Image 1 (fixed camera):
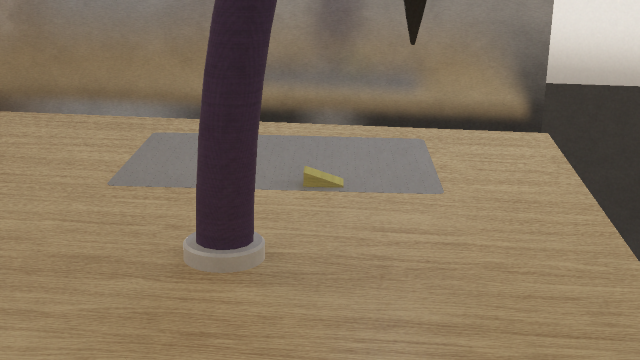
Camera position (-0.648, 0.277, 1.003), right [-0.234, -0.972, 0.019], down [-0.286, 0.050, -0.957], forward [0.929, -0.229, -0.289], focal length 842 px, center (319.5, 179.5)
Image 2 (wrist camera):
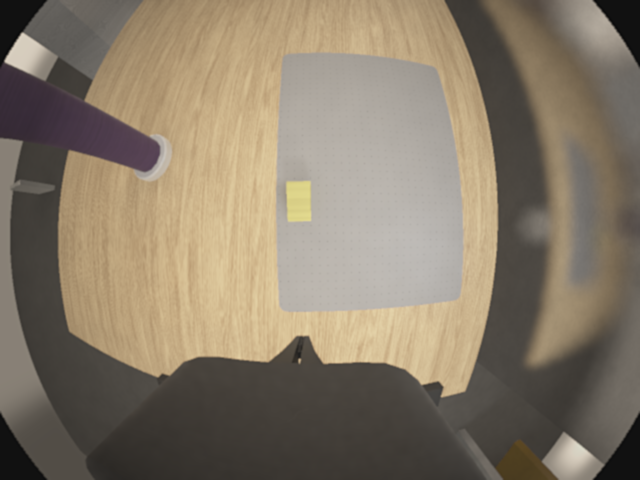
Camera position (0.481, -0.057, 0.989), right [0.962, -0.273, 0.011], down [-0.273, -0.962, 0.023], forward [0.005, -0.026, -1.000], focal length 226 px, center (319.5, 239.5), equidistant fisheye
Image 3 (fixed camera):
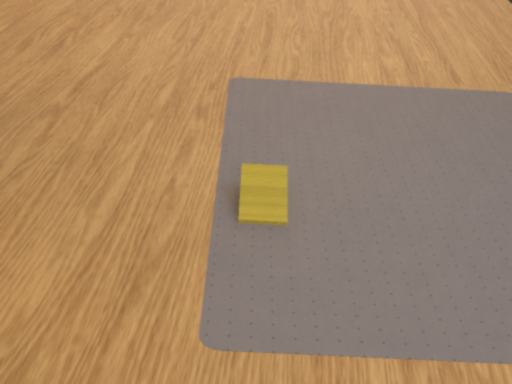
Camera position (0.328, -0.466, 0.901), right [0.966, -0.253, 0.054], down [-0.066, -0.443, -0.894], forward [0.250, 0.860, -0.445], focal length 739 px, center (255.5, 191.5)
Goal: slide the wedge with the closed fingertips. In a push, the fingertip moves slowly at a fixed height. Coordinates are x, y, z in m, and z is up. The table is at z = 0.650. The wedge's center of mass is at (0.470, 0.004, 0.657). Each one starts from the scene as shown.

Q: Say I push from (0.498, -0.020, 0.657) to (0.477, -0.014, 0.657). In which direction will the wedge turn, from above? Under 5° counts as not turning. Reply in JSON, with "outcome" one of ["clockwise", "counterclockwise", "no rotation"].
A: {"outcome": "clockwise"}

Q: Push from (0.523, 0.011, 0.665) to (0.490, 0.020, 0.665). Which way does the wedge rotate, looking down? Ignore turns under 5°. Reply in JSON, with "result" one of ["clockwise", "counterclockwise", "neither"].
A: {"result": "counterclockwise"}

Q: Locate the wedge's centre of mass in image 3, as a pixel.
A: (263, 192)

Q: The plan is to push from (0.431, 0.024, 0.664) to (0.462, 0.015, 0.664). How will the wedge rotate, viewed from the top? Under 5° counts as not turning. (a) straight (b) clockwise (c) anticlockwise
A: b

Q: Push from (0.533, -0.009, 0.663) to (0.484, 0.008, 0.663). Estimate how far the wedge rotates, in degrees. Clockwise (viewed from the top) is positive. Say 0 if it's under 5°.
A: -9

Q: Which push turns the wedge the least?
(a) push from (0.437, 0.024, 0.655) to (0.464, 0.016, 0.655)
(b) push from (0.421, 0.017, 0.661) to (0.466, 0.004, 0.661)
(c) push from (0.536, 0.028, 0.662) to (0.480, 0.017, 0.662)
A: (b)
